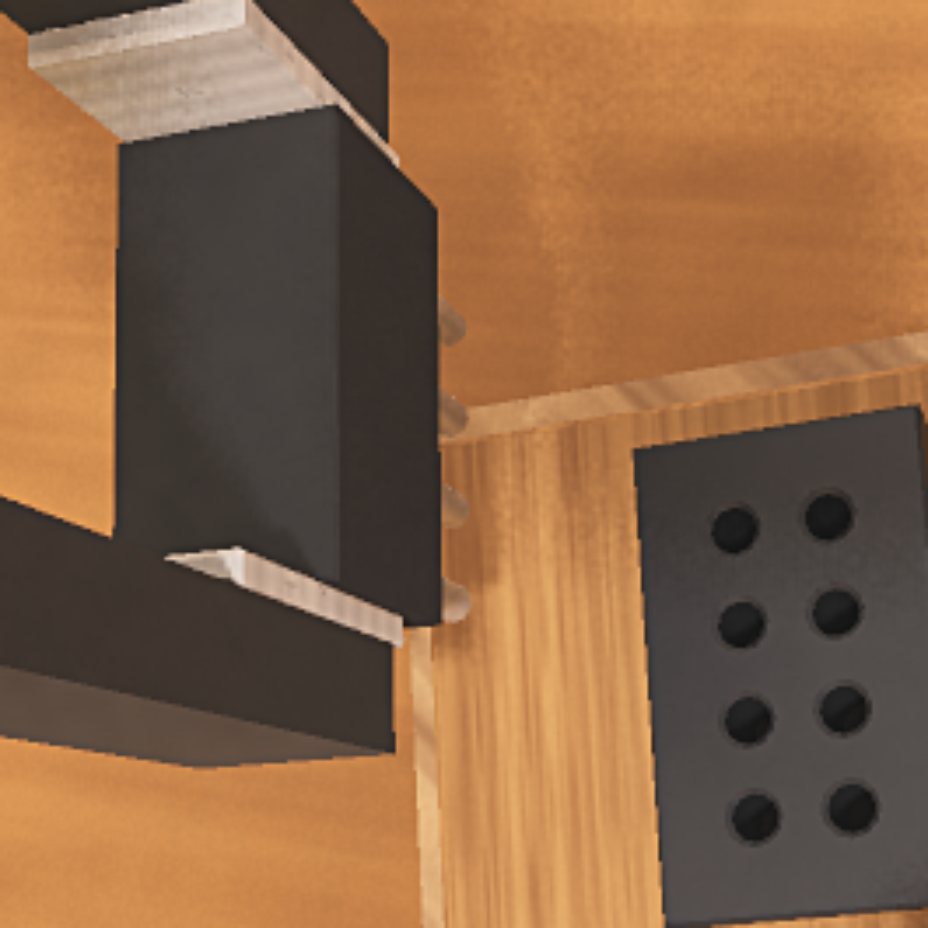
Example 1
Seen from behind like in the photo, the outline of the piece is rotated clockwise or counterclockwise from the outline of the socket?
clockwise

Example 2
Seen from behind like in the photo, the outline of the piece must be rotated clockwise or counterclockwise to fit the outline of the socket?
counterclockwise

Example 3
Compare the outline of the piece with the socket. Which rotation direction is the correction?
Counterclockwise

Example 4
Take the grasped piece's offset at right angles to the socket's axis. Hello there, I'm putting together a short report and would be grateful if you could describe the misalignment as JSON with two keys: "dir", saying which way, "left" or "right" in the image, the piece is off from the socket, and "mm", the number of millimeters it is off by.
{"dir": "left", "mm": 32.7}

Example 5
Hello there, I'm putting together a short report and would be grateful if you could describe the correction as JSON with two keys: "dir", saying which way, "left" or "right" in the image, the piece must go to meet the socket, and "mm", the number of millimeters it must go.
{"dir": "right", "mm": 32.7}

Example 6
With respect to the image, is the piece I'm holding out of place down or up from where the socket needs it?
up

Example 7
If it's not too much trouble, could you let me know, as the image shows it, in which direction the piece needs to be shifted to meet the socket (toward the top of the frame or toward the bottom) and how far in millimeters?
Toward the bottom of the frame, 17.6 mm
